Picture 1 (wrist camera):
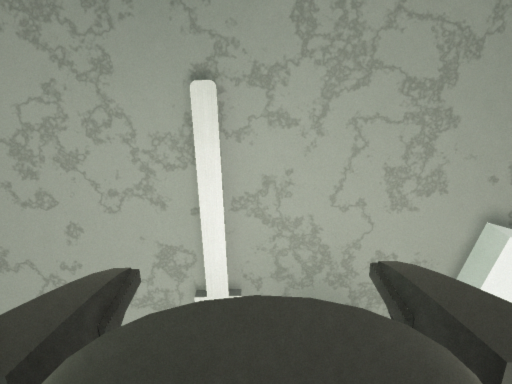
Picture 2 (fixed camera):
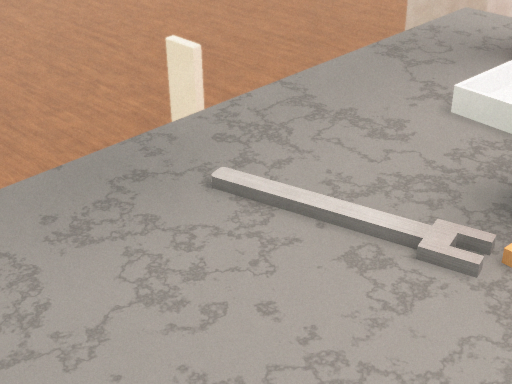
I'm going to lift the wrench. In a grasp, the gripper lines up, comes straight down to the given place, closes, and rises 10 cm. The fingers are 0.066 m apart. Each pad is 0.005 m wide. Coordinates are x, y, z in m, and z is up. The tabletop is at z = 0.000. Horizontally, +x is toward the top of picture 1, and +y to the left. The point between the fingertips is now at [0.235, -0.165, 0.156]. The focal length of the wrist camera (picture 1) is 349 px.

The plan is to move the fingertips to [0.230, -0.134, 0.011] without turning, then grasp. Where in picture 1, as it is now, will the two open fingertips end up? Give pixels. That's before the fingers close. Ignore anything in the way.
[159, 164] and [255, 162]

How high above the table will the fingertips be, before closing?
0.011 m

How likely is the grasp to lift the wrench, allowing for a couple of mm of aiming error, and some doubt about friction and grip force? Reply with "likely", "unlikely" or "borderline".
borderline

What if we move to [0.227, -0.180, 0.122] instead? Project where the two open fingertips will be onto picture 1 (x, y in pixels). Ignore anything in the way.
[209, 245] and [379, 241]

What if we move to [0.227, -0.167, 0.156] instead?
[150, 300] and [374, 294]
